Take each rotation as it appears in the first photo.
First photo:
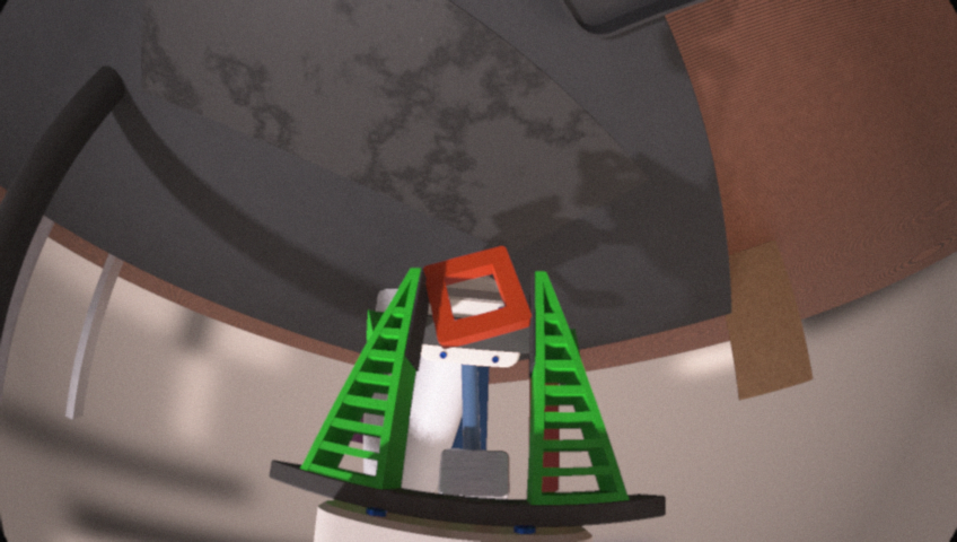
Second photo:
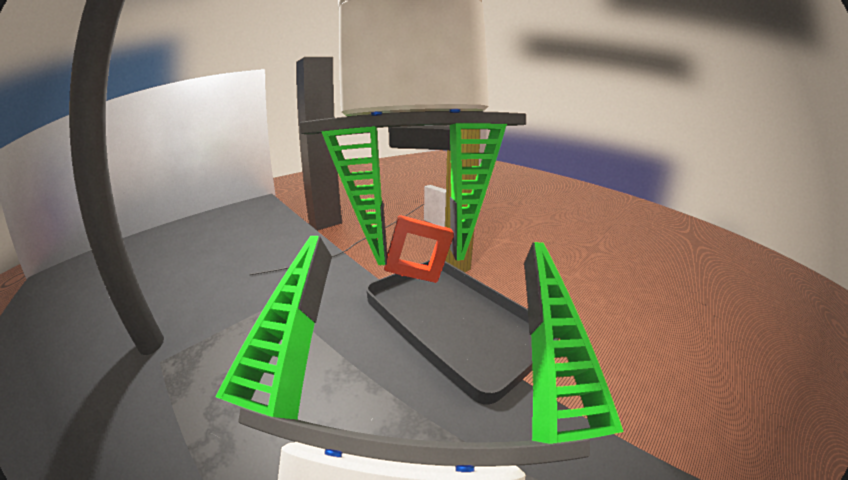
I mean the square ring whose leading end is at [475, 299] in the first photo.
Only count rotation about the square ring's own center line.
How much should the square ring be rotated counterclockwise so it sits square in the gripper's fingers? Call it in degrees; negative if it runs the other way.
-19
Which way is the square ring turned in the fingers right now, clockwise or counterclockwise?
counterclockwise
